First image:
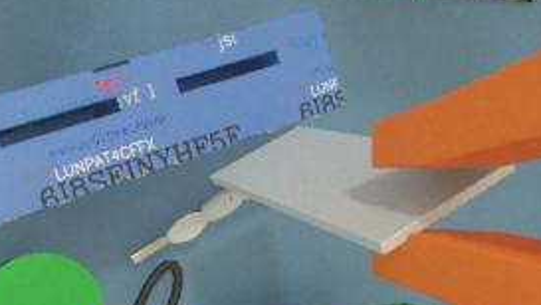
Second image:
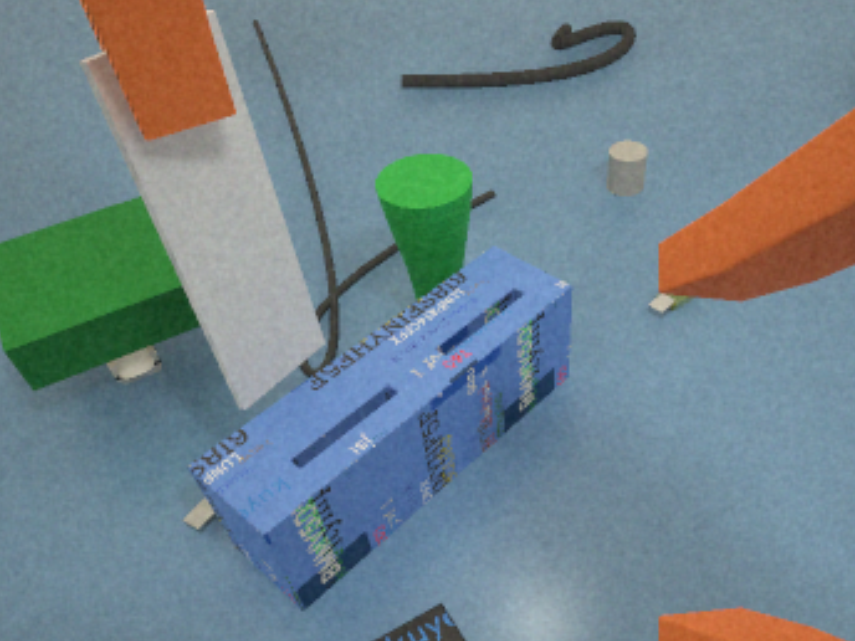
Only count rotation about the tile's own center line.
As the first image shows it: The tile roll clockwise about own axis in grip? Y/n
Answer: No
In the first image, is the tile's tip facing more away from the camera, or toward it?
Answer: Away
